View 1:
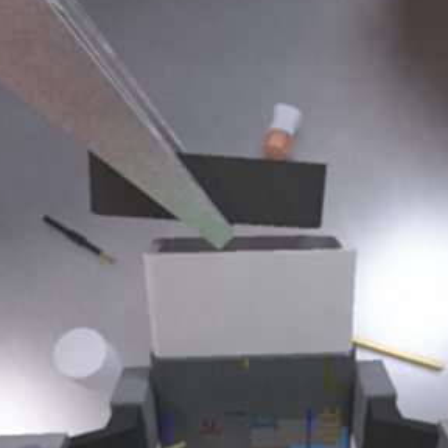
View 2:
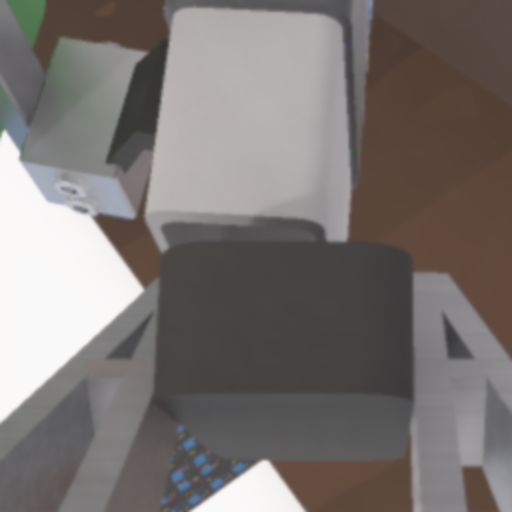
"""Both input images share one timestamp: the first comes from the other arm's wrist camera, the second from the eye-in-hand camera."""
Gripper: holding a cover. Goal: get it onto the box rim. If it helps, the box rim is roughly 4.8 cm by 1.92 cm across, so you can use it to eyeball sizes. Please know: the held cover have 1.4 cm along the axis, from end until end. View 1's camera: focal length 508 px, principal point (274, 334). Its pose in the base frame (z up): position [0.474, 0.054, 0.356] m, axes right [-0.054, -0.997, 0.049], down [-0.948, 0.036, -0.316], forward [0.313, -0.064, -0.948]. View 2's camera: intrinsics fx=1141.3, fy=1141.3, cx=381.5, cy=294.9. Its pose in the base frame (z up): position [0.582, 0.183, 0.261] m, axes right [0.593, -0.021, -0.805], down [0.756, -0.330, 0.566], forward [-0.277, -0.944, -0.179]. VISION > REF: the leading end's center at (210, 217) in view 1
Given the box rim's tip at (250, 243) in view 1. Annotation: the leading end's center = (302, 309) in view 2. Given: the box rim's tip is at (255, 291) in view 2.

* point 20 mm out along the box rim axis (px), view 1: (248, 154)
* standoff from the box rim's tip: 0.0052 m
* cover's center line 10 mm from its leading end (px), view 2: (300, 396)
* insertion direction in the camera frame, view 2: [0.06, -0.94, 0.33]
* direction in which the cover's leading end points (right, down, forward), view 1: [-0.07, 0.95, 0.31]
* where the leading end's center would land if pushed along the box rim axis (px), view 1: (211, 238)
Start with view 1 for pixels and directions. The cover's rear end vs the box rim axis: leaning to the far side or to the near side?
far side
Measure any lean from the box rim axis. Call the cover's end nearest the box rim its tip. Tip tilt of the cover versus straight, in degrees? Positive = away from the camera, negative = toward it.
-3°
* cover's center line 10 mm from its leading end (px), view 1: (211, 174)
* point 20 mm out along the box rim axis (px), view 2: (239, 450)
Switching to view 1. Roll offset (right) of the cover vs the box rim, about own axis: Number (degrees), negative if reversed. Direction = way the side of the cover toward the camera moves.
0
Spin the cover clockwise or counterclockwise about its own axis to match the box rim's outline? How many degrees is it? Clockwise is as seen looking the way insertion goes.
0 degrees
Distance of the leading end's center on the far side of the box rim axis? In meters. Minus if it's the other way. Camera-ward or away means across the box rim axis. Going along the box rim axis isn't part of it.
+0.0072
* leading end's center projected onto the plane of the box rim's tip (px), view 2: (305, 266)
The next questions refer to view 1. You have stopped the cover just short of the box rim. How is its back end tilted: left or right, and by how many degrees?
Right, 5°
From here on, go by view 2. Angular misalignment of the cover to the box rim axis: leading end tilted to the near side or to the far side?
near side
